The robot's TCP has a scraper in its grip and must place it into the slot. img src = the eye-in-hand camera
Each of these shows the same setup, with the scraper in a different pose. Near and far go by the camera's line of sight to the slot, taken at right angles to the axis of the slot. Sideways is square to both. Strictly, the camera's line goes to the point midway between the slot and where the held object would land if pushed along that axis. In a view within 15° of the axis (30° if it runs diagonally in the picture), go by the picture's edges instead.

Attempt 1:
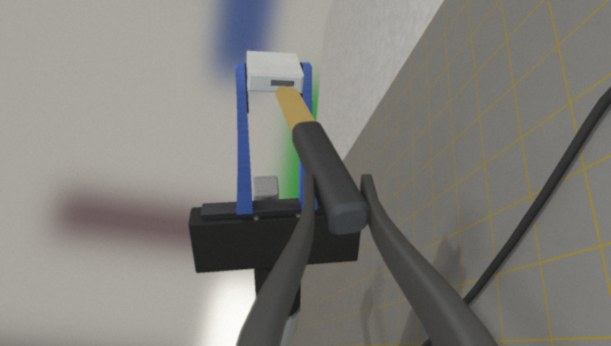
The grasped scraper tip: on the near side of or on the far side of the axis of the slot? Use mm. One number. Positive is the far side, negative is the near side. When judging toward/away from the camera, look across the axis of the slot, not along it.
-1.6
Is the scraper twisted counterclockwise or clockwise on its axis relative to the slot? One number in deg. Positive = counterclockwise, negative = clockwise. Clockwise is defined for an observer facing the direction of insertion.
5
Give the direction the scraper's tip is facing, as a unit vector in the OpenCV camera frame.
[-0.20, -0.54, 0.82]
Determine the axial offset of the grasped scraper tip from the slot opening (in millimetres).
11.3 mm

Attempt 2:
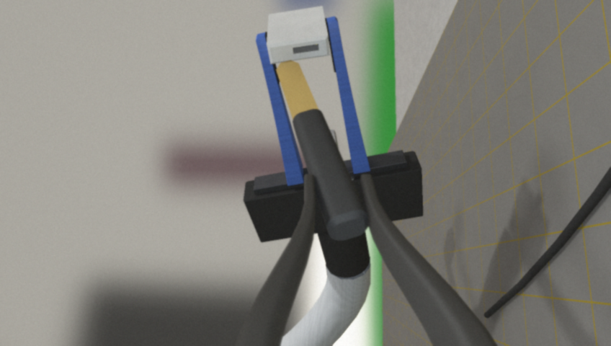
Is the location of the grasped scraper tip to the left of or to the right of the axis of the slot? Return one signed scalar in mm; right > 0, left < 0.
-12.4
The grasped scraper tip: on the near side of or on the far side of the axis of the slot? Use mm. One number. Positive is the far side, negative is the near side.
7.2
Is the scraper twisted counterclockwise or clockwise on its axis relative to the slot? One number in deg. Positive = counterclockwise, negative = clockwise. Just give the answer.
3
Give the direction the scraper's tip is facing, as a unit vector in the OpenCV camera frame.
[-0.19, -0.66, 0.73]
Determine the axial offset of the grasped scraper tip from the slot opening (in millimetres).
0.7 mm

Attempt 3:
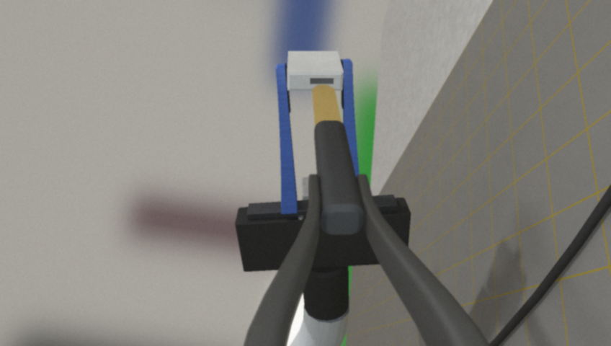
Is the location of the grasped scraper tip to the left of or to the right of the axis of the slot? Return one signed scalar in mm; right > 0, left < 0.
0.0
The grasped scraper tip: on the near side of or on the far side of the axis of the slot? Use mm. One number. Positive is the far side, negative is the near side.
0.0
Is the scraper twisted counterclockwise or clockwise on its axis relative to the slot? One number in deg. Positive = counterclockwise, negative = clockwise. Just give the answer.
0
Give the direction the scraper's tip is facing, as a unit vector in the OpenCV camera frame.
[0.00, -0.55, 0.83]
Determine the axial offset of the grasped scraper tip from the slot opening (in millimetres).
8.1 mm

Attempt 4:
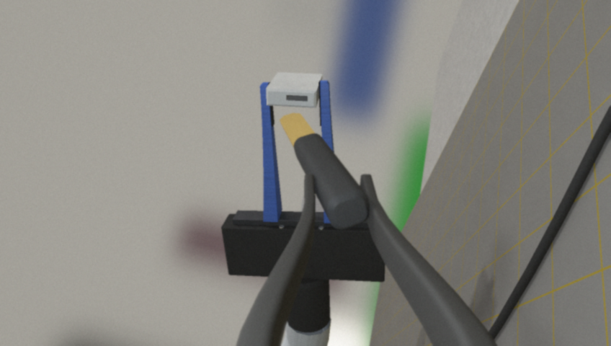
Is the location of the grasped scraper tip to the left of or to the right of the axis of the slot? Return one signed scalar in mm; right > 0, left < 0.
-0.3
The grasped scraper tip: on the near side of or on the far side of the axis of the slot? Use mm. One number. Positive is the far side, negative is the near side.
1.9
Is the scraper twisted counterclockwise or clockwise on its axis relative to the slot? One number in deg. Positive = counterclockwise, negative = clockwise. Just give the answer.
15
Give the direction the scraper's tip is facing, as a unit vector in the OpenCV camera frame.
[-0.18, -0.39, 0.90]
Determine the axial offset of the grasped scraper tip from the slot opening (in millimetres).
30.7 mm
